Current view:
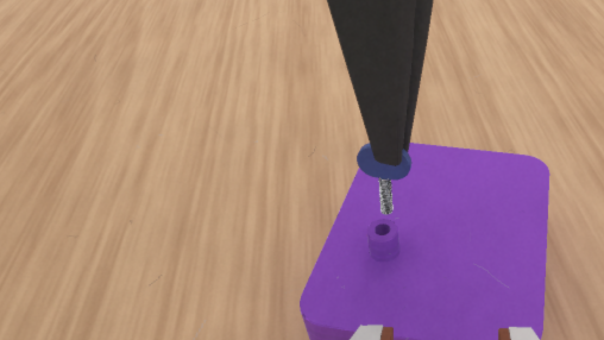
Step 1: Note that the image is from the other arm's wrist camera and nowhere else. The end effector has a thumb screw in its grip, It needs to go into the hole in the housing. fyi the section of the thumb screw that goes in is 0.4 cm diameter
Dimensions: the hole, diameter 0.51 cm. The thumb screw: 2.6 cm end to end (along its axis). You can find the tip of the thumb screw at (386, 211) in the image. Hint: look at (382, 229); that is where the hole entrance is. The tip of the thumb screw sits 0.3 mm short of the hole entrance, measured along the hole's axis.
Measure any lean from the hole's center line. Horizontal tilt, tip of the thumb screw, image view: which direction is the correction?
Right
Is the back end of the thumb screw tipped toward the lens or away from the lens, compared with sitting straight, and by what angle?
Away from the lens, 4°
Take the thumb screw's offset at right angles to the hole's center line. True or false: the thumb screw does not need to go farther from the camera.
True
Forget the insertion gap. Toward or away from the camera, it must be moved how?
Toward the camera
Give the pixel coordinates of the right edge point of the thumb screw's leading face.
(392, 210)
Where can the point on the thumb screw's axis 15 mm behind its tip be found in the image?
(384, 174)
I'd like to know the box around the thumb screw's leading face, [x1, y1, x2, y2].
[380, 207, 392, 215]
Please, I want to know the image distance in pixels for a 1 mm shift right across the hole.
3.2
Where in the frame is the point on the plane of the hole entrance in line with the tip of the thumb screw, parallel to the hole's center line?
(386, 211)
